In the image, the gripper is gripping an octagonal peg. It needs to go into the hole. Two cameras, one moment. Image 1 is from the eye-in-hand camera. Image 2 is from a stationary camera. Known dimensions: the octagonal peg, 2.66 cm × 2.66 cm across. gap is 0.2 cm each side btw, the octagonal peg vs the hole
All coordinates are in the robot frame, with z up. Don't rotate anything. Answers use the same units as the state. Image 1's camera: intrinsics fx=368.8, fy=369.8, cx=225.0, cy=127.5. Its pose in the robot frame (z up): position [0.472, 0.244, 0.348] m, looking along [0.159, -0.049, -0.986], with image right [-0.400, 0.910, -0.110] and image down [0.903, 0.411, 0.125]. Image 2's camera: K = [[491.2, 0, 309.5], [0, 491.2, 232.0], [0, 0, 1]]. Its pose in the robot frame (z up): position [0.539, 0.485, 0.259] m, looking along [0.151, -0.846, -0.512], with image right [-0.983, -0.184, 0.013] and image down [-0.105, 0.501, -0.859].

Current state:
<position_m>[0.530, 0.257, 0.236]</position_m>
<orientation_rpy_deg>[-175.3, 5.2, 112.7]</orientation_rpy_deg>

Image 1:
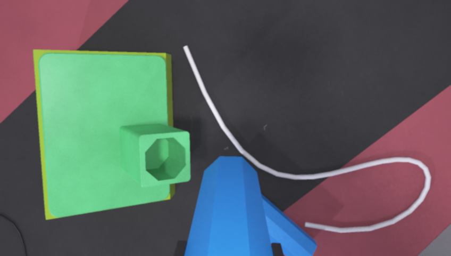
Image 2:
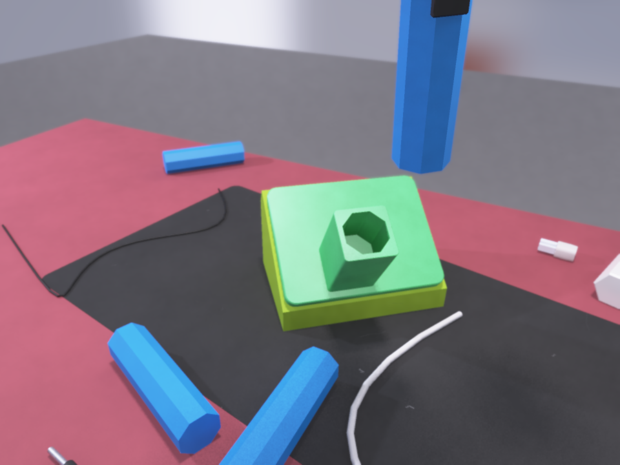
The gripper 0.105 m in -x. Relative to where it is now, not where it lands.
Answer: [-0.105, 0.000, 0.000]
